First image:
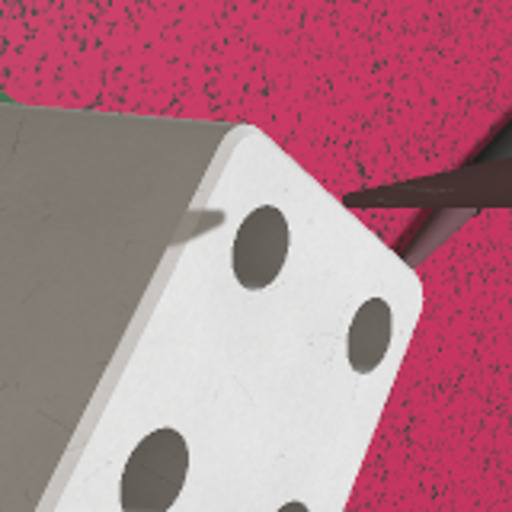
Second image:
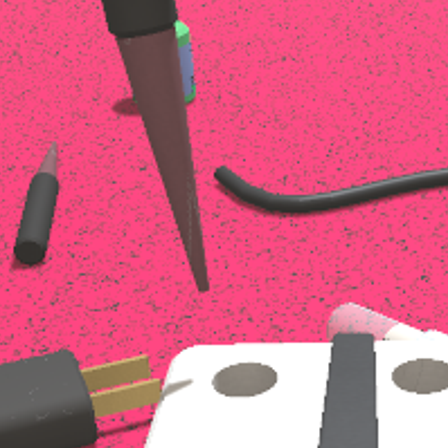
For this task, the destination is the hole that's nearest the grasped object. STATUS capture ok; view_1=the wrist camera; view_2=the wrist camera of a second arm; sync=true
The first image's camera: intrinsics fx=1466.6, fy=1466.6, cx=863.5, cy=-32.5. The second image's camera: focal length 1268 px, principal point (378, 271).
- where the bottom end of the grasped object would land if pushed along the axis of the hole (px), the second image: (212, 364)
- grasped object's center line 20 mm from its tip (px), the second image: (175, 166)
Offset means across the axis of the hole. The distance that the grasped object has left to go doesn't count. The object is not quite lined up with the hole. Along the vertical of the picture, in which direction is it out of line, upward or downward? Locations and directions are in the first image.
Upward
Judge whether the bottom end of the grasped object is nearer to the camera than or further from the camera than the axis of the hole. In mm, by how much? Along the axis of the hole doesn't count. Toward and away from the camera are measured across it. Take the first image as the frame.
3.4 mm nearer
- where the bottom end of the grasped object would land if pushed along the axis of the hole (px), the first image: (253, 191)
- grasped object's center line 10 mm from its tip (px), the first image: (418, 192)
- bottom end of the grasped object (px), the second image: (204, 290)
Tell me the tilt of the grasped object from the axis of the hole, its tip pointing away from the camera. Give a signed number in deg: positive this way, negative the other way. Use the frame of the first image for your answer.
4
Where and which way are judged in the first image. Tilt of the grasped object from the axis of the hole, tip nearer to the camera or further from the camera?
further
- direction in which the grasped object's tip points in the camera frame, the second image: [0.16, 0.93, 0.33]
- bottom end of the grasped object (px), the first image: (347, 200)
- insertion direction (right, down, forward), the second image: [0.04, 0.88, 0.46]
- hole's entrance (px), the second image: (244, 379)
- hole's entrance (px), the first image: (261, 247)
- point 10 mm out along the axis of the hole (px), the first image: (331, 255)
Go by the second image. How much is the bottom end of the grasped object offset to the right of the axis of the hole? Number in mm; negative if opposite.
-4.7
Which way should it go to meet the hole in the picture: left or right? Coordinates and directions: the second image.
Right
